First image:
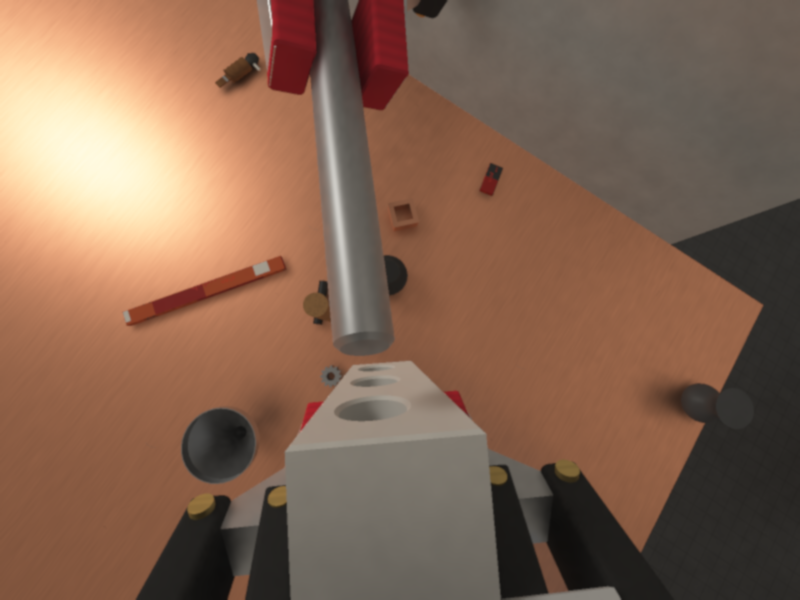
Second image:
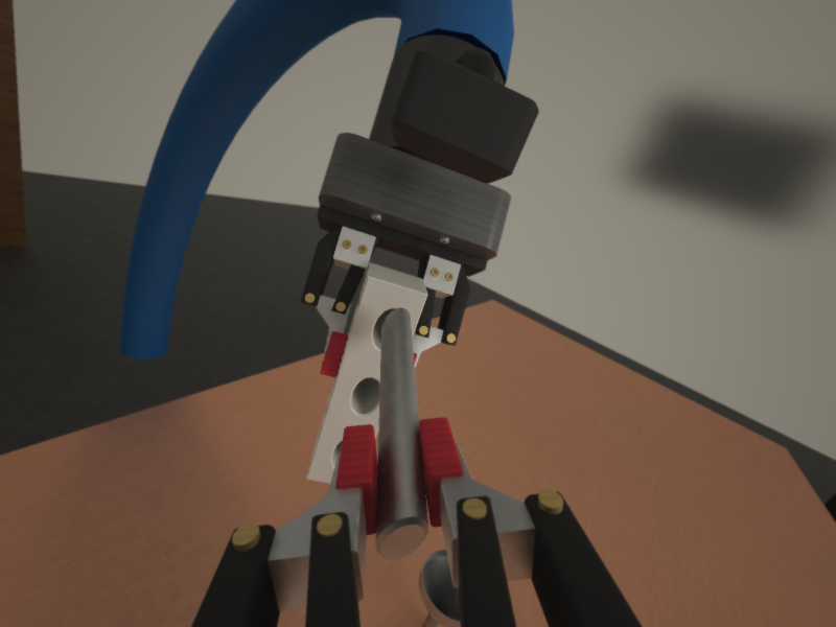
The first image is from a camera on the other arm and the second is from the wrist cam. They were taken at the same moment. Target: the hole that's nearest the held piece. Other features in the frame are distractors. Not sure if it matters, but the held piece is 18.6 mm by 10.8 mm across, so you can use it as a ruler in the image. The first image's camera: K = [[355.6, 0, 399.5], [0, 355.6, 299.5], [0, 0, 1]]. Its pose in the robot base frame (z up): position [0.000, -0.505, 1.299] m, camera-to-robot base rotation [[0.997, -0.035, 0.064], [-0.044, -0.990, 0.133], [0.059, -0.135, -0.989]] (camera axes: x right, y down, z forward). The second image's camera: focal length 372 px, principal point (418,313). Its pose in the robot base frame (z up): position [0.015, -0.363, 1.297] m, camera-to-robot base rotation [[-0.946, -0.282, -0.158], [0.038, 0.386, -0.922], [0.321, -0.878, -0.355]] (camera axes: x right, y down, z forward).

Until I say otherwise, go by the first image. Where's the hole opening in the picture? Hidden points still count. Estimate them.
(373,406)
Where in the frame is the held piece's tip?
(365,348)
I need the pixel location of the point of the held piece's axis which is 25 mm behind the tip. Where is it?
(351,223)
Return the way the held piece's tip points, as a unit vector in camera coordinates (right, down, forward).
[0.14, 0.95, -0.29]
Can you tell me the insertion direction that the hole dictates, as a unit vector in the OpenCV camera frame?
[0.07, 0.99, -0.08]
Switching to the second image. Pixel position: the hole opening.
(388,330)
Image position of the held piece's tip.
(395,324)
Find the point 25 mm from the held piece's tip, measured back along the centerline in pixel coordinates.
(396,364)
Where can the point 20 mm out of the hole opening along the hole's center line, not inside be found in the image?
(388,350)
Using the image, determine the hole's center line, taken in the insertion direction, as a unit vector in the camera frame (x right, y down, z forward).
[-0.08, -0.35, 0.93]
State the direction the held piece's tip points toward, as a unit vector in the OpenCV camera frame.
[-0.07, -0.55, 0.83]
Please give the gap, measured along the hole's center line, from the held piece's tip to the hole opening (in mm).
12
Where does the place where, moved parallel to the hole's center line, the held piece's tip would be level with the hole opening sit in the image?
(395,314)
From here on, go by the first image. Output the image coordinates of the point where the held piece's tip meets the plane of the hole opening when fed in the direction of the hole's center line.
(369,416)
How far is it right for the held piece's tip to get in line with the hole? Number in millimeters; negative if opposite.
1
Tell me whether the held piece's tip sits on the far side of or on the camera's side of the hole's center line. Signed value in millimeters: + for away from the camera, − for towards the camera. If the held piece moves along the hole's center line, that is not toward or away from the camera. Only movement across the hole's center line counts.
-8
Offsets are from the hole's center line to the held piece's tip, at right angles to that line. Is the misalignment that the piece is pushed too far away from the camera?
No
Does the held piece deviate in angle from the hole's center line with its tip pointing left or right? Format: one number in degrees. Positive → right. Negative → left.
3
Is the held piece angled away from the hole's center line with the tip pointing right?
Yes
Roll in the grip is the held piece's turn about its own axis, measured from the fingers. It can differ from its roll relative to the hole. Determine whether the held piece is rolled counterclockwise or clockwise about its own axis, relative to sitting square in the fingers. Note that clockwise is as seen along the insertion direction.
Clockwise
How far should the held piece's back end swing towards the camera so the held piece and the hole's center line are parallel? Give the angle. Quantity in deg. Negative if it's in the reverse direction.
12
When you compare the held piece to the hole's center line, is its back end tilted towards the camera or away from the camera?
Away
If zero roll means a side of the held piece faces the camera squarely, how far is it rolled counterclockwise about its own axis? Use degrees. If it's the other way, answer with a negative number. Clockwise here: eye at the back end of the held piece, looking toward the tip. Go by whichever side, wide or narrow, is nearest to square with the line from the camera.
-5
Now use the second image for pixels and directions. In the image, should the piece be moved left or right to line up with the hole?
Left
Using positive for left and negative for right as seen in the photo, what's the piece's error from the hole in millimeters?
-3 mm
